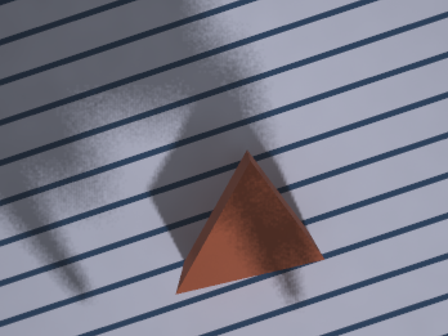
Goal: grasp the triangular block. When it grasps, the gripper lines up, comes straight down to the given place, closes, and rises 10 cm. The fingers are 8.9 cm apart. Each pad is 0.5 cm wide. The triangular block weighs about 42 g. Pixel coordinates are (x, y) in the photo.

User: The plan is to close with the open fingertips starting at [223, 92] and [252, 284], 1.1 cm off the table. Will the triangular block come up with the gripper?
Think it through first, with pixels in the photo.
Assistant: Way in: clear.
The fingers overlap it by 2.3 cm from their tips.
Width at the pads: 3.9 cm
Once gripped, the pads press on it about 25° from head-on.
Weight: about 42 g
Center of mass: [248, 225], 0.5 cm horizontally from the middle of where it's gripped
The pads can hold that.
Answer: Yes
